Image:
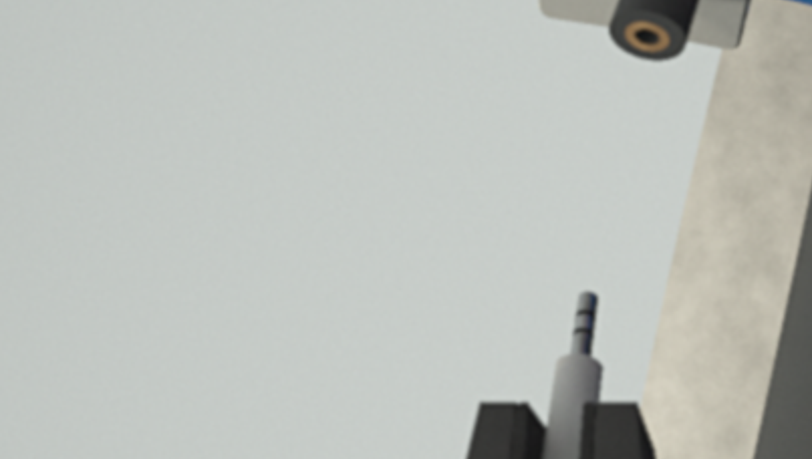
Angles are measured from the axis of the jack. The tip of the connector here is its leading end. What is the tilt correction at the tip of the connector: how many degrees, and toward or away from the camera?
18° toward the camera
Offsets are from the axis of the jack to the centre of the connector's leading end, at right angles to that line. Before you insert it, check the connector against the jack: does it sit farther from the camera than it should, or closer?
Farther
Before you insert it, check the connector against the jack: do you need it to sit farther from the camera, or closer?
Closer
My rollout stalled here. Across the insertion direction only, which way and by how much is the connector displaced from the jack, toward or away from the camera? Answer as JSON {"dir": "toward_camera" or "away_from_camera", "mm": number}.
{"dir": "away_from_camera", "mm": 31.5}
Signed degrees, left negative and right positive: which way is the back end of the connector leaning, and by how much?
+5°
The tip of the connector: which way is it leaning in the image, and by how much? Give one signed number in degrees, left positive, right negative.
5°
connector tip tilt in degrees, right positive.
-5
